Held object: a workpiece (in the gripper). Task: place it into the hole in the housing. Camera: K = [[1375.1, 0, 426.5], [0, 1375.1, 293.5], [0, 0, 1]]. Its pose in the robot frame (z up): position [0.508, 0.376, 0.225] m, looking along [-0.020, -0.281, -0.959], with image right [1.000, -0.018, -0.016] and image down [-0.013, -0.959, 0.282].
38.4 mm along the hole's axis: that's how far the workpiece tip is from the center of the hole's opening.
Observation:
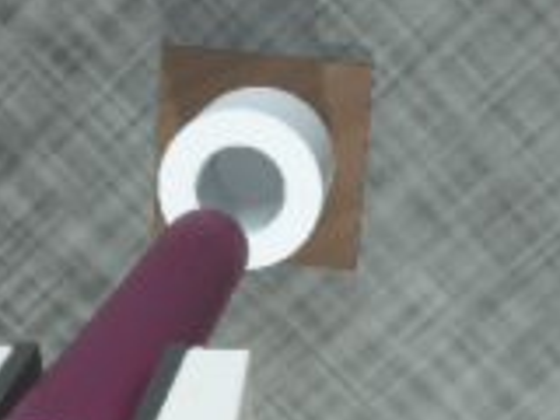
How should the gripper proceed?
It's lined up and straight, so slide it straight in.
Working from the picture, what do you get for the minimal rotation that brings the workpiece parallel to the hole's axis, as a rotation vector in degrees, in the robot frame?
[0, 0, 0]
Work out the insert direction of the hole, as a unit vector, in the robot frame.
[0.00, 0.00, -1.00]
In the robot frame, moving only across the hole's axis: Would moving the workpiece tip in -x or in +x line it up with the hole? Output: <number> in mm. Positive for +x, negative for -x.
-0.5
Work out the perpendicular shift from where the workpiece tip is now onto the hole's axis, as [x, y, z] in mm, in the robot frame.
[-0.5, 0.9, 0.0]
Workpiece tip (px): [205, 251]
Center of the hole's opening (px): [239, 190]
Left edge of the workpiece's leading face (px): [161, 251]
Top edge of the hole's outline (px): [237, 145]
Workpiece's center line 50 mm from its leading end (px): [129, 363]
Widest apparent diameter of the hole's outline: 93 px
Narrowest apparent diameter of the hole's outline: 88 px
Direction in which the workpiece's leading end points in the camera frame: [0.02, -0.28, 0.96]
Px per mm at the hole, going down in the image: 5.7
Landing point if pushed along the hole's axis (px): [243, 195]
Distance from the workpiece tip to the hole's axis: 1.0 mm
